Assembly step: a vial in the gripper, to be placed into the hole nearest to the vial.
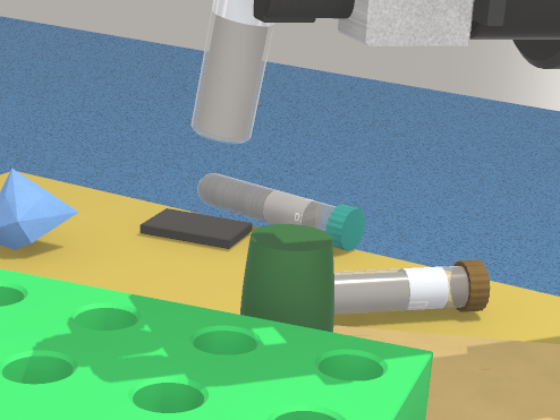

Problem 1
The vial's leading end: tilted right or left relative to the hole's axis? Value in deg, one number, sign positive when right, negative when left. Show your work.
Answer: Leading end at (220, 133)
30 mm back along its center line: (237, 48)
If it were straight, that would be at (223, 45)
The difference has a component of 14.0 px right
At about 3.03 px/mm, that's 14.0 / 3.03 = 4.6 mm
Its upper end leans asin(4.6 / 30) = 9° that way, so its leading end points left
So: -9

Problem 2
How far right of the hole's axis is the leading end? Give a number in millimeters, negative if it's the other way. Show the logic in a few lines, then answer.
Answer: Leading end at (220, 133), hole at (225, 339)
Gap along the axis ≈ 78.1 mm
Pushed straight in, it lands at (214, 340)
Its miss has a component of 10.6 px left
Scale that way ≈ 2.71 px/mm
Offset = 10.6 / 2.71 = 3.9 mm
So: -3.9
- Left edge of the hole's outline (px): (193, 338)
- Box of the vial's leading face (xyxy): [193, 124, 247, 143]
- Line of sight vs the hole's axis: 66°
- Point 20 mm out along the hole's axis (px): (227, 290)
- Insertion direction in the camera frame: [-0.08, 0.91, 0.41]
